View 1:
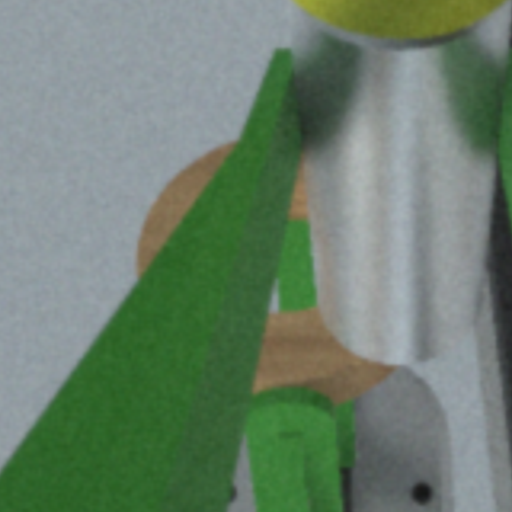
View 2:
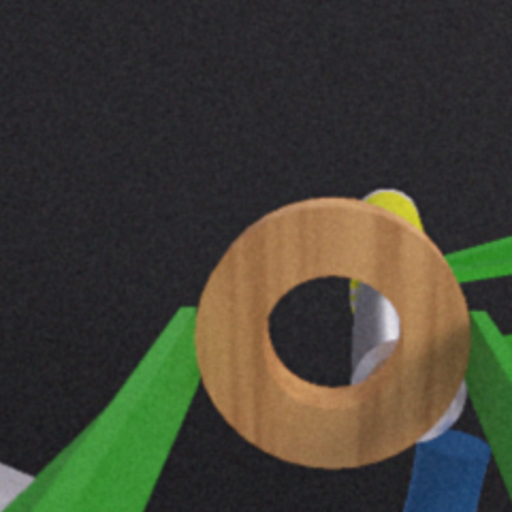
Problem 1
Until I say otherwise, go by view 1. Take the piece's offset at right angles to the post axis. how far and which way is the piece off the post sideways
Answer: 14 mm left
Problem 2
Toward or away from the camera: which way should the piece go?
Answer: Toward the camera
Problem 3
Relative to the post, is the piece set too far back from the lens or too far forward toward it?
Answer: Too far back from the lens, 14 mm.
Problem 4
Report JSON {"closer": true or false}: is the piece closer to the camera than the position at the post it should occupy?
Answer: {"closer": false}
